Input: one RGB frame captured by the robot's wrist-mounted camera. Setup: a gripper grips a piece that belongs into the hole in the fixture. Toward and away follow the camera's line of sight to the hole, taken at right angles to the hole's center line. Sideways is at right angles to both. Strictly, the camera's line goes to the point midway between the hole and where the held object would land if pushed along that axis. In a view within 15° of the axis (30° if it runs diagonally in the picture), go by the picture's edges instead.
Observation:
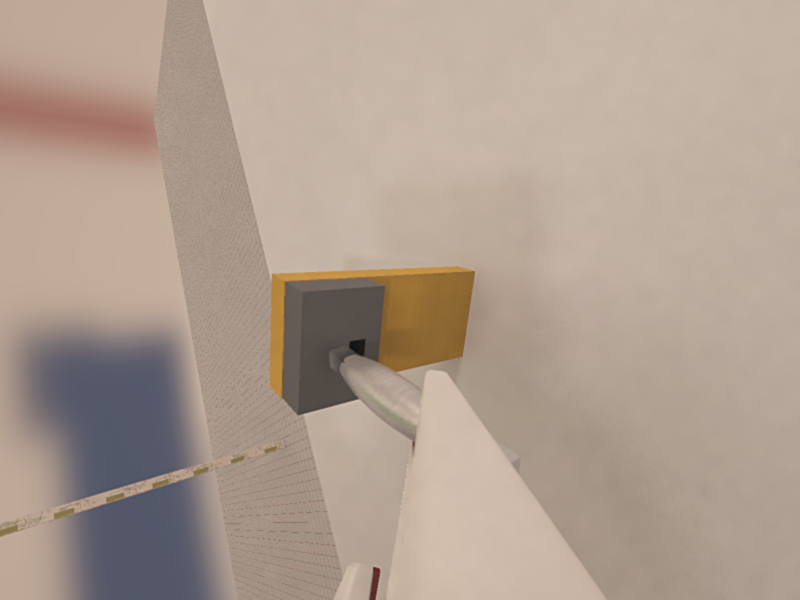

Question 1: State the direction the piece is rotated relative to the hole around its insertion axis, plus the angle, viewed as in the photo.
counterclockwise, 9°
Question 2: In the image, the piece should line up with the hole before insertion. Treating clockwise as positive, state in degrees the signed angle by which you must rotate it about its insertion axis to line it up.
+9°
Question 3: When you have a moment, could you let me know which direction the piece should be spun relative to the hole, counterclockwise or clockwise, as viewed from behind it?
Clockwise
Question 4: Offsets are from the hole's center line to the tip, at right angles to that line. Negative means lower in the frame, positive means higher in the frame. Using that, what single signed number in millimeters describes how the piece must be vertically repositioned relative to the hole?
+5 mm
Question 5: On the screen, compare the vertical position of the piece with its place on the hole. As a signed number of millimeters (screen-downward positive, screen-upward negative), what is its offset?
+5 mm
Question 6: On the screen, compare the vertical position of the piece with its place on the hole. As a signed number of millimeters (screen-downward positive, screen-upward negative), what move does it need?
-5 mm
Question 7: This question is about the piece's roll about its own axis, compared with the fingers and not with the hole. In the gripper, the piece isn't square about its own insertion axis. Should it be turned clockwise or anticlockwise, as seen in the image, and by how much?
clockwise, 9°
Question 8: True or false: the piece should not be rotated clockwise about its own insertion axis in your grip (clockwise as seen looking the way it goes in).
False
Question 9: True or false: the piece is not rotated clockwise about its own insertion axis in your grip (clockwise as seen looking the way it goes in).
True
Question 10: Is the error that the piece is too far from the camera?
No
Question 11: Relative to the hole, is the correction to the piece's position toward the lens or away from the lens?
Away from the lens
